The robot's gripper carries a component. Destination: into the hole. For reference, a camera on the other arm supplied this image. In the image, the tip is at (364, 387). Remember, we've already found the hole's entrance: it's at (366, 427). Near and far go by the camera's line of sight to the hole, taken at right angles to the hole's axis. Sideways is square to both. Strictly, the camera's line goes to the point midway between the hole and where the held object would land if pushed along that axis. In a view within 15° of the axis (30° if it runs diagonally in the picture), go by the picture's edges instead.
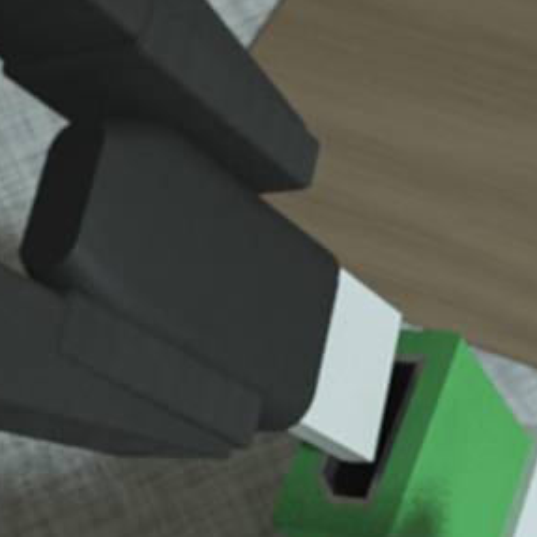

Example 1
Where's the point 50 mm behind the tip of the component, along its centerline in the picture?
(64, 195)
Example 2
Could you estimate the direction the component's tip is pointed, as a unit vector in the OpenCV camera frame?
[0.45, 0.30, 0.84]
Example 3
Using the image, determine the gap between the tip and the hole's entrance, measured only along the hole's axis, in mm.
4 mm
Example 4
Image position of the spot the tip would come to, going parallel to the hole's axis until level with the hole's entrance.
(378, 403)
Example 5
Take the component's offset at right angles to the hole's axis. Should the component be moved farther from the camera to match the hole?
No
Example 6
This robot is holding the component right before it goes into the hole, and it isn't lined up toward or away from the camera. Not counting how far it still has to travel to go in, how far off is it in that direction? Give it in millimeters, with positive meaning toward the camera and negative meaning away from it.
-2 mm
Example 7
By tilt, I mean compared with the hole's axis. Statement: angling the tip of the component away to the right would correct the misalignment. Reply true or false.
false
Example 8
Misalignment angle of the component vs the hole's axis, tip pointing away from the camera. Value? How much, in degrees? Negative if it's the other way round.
5
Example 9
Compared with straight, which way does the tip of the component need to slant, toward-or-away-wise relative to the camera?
Toward the camera
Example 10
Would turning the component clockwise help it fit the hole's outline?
Yes.
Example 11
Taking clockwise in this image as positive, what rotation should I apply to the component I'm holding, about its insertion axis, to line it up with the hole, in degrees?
+2°
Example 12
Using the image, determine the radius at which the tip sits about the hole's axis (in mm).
4 mm
